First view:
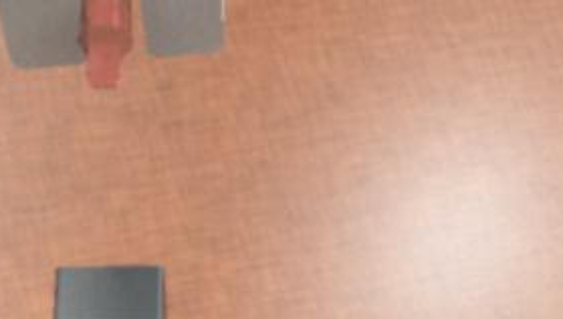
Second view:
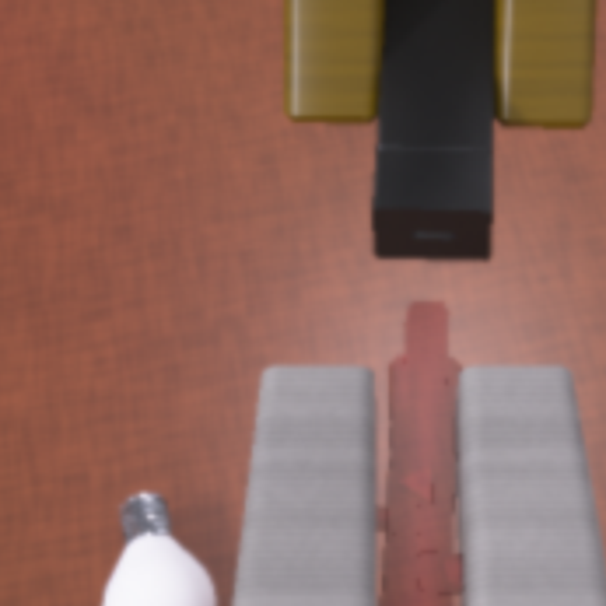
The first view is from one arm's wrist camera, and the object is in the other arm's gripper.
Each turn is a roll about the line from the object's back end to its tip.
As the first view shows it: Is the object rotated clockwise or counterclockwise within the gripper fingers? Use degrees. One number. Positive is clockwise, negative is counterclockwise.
2
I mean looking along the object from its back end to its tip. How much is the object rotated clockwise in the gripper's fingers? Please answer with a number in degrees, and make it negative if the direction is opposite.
-2
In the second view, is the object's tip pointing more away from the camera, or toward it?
away
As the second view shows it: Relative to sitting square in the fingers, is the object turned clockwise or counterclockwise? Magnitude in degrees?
counterclockwise, 2°
